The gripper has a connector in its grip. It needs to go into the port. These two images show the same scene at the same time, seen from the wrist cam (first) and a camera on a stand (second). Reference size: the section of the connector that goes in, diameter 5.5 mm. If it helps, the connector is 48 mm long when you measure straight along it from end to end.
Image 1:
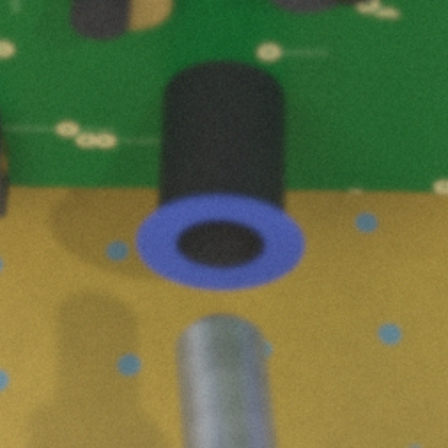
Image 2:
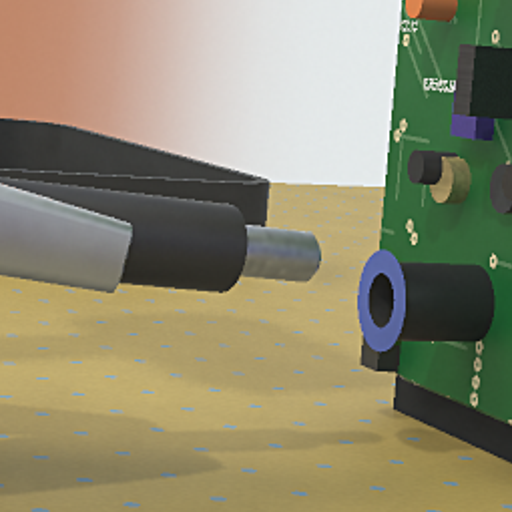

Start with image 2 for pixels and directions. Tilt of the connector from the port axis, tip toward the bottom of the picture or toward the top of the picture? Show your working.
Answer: Tip at (311, 257)
20 mm back along its center line: (150, 240)
If it were straight, that would be at (139, 251)
The difference has a component of 10.7 px toward the top of the picture
At about 9.68 px/mm, that's 10.7 / 9.68 = 1.1 mm
Its back end leans asin(1.1 / 20) = 3° that way, so its tip points toward the bottom of the picture
=> Down

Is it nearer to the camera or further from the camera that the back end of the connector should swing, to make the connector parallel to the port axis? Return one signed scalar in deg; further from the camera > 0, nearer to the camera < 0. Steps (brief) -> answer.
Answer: Tip at (311, 257)
20 mm back along its center line: (150, 240)
If it were straight, that would be at (139, 251)
The difference has a component of 8.1 px nearer to the camera
At about 3.51 px/mm, that's 8.1 / 3.51 = 2.3 mm
Its back end leans asin(2.3 / 20) = 7° that way, so its tip points further from the camera
=> 7

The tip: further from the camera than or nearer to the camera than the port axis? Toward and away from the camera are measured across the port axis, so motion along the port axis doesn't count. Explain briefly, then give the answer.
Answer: Image 2: tip at (311, 257), port at (381, 300)
Image 1: tip at (219, 332), port at (220, 244)
Let g be the gap along the axis, d the offset away from image 2's camera, and s the offset downward in image 2
s ≈ -4.4 mm
In image 2 it looks 7.7 mm out along the axis: 0.88 g + 0.47 d + 0.01 s = 7.7
In image 1 it looks 0.0 mm across the axis (right is positive): -0.99 d + 0.16 s = 0.0
Solving: g = 9.2 mm, d = -0.7 mm
=> Nearer
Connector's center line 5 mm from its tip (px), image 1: (226, 404)
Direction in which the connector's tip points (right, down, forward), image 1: [-0.08, -0.63, 0.77]
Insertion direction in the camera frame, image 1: [0.02, -0.69, 0.72]
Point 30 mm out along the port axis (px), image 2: (128, 293)
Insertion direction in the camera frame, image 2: [0.90, 0.09, 0.43]
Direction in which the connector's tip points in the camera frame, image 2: [0.84, 0.15, 0.52]
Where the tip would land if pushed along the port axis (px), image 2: (385, 260)
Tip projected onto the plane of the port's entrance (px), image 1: (222, 205)
